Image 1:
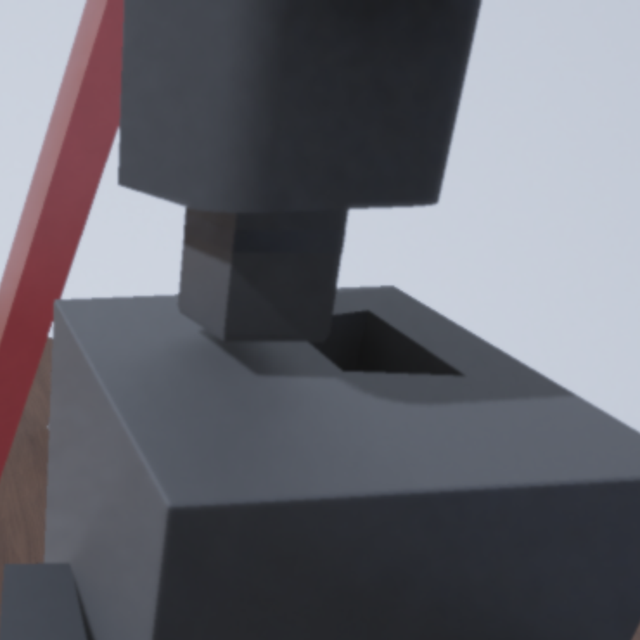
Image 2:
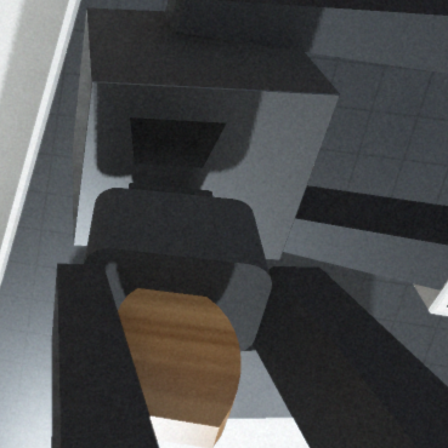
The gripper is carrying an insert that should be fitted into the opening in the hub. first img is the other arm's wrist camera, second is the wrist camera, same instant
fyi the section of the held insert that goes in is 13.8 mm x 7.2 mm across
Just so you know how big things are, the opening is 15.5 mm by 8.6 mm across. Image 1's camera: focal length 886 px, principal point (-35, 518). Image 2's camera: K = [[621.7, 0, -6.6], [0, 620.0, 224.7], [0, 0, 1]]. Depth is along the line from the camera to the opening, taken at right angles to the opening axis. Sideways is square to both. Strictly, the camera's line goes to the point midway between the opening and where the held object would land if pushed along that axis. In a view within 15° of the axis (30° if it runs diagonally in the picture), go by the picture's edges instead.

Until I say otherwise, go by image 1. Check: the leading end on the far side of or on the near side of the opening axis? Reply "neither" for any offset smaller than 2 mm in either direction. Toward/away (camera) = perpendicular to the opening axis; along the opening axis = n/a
near side
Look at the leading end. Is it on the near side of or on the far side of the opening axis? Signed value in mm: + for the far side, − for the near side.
-5.1
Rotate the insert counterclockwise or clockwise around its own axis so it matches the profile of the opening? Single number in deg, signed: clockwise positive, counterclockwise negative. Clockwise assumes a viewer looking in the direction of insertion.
1
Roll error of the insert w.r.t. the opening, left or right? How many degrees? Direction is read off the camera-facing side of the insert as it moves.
1° right
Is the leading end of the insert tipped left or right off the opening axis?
right
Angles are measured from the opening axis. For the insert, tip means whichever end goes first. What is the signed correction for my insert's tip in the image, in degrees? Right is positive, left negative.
-3°
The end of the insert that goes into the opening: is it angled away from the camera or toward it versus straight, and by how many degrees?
Toward the camera, 6°
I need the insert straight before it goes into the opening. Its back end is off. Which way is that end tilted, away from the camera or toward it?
Away from the camera.
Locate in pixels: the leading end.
(242, 324)
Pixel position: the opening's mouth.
(362, 342)
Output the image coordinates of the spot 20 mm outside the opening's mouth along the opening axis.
(425, 68)
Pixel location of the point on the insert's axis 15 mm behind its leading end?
(266, 115)
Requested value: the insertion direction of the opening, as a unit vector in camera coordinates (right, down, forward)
[0.02, 0.85, 0.52]
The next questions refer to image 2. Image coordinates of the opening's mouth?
(173, 143)
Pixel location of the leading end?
(166, 203)
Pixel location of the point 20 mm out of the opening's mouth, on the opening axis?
(191, 211)
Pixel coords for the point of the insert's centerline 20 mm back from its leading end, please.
(168, 276)
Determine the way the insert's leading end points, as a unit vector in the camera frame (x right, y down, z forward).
[0.21, -0.57, 0.80]
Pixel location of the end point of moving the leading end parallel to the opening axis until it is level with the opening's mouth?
(165, 196)
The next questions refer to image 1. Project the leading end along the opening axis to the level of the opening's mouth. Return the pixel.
(238, 350)
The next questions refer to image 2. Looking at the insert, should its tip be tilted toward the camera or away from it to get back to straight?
toward
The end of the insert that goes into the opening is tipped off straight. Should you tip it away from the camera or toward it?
toward
